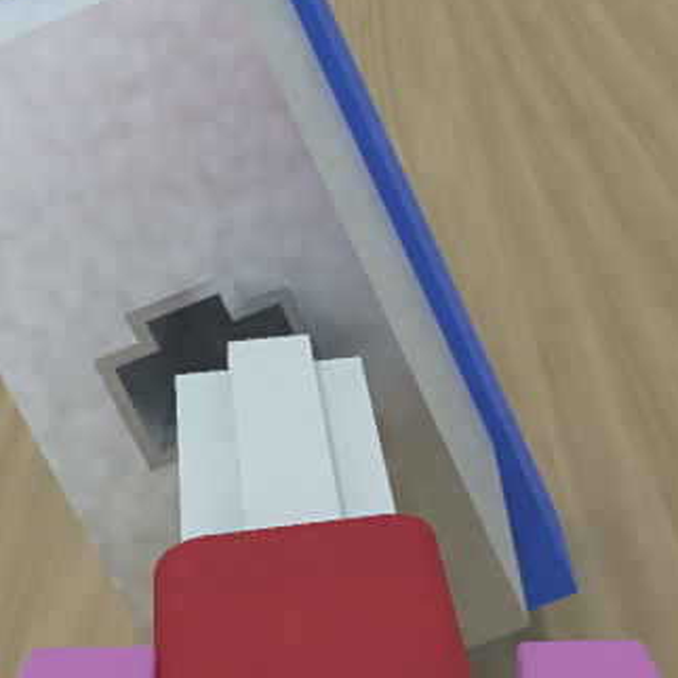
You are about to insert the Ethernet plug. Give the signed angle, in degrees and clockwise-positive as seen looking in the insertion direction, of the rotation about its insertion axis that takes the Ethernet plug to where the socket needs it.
-23°

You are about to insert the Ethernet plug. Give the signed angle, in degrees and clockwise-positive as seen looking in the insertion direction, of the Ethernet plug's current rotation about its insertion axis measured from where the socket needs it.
+23°

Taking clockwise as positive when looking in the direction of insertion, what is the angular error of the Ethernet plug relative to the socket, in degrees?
23°

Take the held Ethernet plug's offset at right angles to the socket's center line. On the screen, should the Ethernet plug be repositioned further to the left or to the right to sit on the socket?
It should be repositioned further to the left.

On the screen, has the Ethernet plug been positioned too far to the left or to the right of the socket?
It has been positioned too far to the right.

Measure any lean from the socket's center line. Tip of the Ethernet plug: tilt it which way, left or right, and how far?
9° to the right

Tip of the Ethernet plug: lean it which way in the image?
Right

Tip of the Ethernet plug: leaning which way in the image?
Left

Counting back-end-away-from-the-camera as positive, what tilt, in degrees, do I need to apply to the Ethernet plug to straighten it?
-10 degrees

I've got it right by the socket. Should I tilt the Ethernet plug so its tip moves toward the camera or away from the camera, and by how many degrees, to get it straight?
Tip away from the camera, 10°
